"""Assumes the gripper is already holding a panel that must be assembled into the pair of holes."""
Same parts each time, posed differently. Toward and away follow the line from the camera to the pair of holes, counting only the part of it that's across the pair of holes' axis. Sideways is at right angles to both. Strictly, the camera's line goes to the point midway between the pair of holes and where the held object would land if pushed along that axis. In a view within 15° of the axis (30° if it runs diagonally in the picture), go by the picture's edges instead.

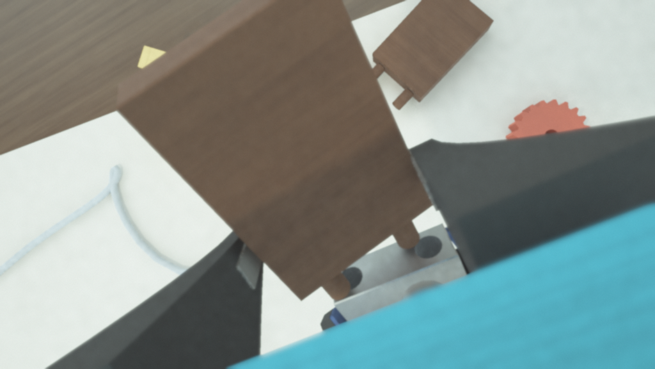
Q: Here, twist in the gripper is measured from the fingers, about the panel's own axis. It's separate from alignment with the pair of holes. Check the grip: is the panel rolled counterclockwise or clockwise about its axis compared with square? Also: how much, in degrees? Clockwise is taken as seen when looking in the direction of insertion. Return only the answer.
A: Counterclockwise, 17 deg
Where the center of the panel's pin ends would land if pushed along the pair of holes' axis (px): [376, 268]

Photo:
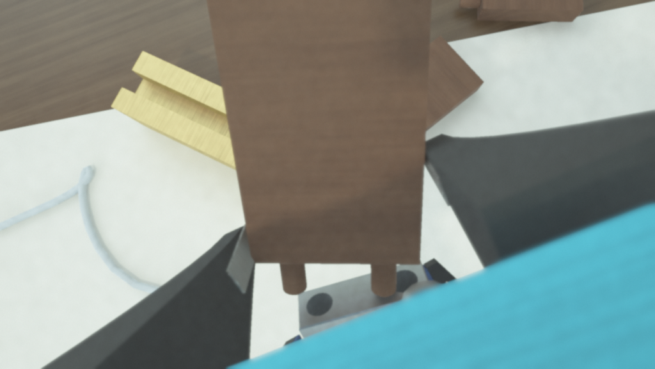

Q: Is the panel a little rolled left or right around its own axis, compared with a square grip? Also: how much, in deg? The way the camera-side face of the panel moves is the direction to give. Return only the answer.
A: Left, 6 deg
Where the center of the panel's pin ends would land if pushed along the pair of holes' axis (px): [342, 297]

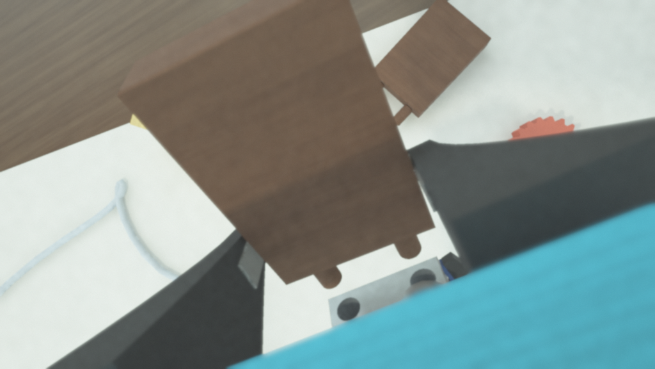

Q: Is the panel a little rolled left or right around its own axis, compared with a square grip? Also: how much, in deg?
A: 0 deg

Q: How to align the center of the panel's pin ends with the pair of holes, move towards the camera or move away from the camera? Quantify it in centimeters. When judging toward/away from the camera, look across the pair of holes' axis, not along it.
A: Towards, 0.27 cm
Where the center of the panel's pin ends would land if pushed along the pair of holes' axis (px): [384, 286]
